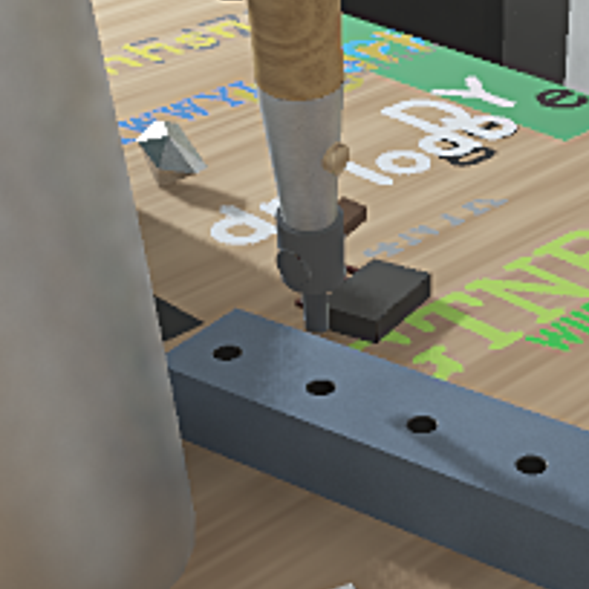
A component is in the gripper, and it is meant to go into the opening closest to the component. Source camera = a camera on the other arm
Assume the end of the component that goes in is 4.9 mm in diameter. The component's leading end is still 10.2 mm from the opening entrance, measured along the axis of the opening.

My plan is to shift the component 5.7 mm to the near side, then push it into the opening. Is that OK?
Not yet. Tilt the component's top 10 degrees to the far side, pivoting on its tip. Then make that move, and slide it straight in.
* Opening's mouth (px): (321, 387)
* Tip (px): (317, 326)
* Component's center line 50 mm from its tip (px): (299, 81)
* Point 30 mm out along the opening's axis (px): (309, 243)
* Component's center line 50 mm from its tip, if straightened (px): (295, 56)
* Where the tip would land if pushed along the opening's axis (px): (320, 372)
